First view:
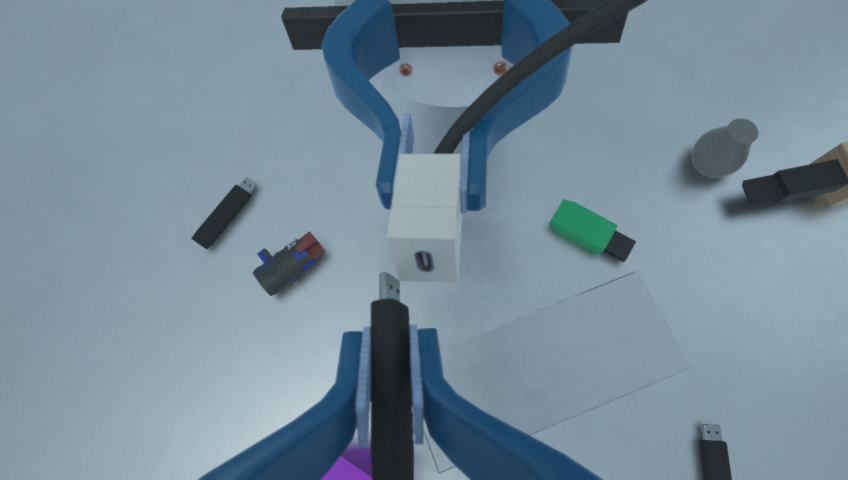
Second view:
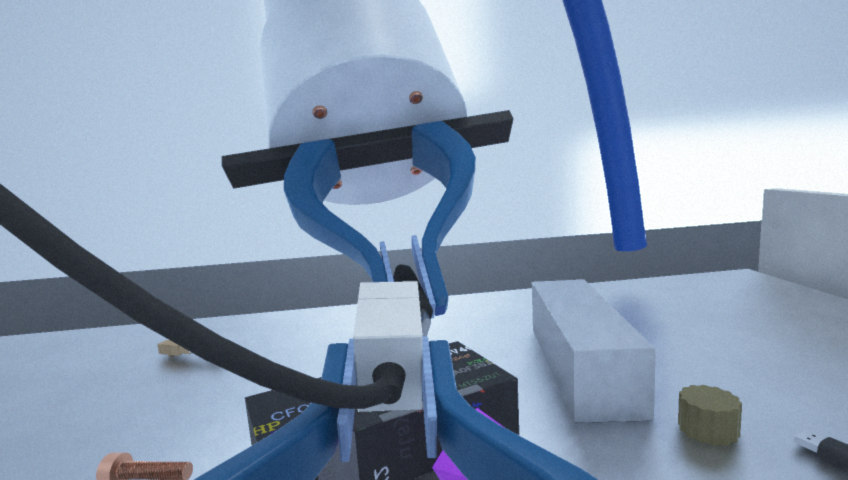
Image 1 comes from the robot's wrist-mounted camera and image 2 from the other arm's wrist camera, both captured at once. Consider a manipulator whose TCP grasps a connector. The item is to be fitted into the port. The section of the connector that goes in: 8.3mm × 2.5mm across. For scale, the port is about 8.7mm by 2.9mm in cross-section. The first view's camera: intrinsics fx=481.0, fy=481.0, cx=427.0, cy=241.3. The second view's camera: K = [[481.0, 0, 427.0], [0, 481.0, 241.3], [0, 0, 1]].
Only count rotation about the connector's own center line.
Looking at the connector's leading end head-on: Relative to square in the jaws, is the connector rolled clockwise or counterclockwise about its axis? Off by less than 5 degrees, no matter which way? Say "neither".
Clockwise
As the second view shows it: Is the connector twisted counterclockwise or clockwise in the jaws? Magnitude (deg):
Clockwise, 25 degrees
